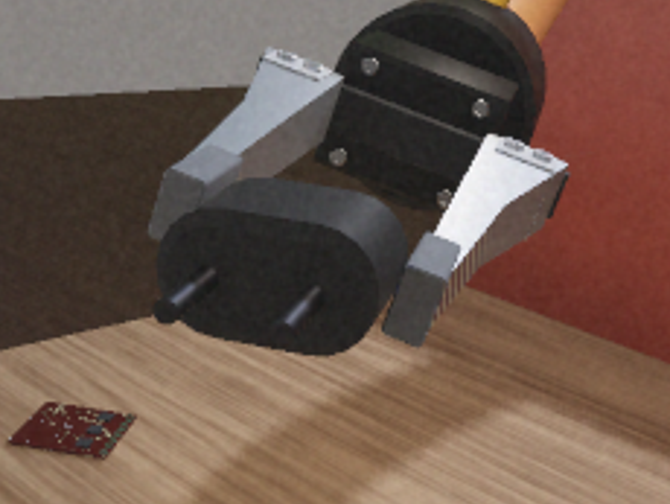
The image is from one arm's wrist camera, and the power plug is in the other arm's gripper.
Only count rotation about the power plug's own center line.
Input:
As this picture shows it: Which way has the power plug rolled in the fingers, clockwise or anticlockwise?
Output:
anticlockwise

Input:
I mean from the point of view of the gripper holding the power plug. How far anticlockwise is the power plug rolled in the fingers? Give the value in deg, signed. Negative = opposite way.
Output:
-13.6

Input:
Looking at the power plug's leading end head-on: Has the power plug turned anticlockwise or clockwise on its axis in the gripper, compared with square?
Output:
anticlockwise

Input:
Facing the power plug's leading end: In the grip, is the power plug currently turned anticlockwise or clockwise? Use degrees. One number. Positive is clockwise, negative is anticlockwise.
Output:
-13.6
